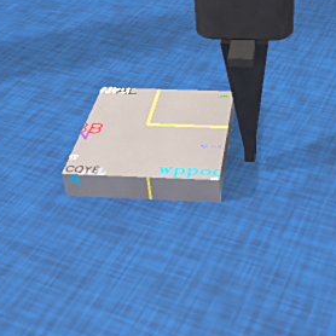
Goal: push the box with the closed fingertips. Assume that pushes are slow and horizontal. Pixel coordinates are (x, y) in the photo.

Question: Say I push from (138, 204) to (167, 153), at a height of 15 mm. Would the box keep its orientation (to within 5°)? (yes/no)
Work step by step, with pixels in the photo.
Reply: In the photo, it goes mostly up.
The center of mass is at (156, 139). Projected to the push's height, it's at (155, 134).
The push's line passes right of the center of mass.
Pushing up, right of the center of mass, turns it counterclockwise.
Answer: no
